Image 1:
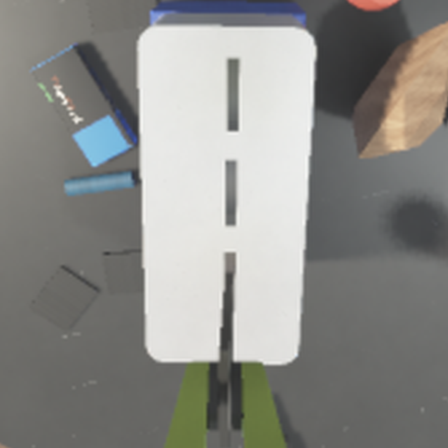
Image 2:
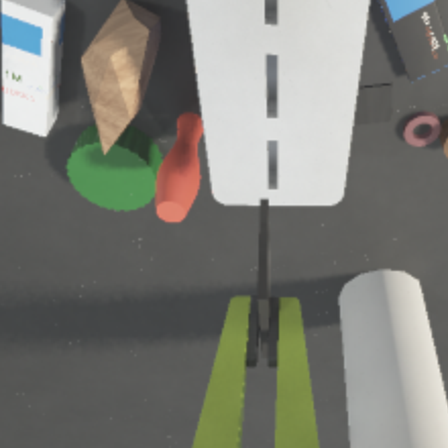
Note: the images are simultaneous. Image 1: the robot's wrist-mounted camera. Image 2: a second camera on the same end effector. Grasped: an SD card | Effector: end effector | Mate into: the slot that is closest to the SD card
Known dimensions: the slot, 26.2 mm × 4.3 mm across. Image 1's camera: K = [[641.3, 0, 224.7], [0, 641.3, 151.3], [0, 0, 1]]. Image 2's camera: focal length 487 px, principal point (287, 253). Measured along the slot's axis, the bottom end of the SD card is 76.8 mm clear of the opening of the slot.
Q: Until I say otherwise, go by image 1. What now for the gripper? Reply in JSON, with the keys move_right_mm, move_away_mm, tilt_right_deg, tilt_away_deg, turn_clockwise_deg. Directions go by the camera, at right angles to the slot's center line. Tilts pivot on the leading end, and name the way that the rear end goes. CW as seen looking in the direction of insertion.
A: {"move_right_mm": 0.0, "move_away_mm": -1.5, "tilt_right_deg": 1, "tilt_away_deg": 0, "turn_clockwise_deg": 1}
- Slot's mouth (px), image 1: (231, 193)
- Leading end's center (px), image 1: (228, 314)
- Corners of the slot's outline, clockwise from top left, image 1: (225, 159), (237, 159), (236, 226), (224, 226)
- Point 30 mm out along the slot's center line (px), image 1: (230, 229)
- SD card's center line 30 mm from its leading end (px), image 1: (224, 394)
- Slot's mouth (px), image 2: (271, 88)
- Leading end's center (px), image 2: (265, 231)
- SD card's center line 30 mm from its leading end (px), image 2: (264, 324)
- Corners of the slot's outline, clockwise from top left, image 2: (265, 54), (277, 54), (277, 118), (266, 118)
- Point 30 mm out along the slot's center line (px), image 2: (269, 134)
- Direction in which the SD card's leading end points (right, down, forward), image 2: [-0.02, -0.75, 0.66]
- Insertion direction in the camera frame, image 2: [0.00, -0.75, 0.67]
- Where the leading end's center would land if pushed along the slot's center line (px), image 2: (271, 84)
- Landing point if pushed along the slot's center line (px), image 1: (231, 197)
